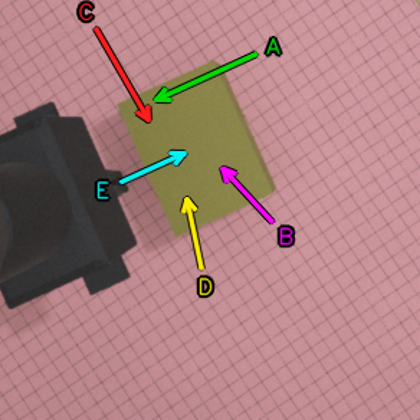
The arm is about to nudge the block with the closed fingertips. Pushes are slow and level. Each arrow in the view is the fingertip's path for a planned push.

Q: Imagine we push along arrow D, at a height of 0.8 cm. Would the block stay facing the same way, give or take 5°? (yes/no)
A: no
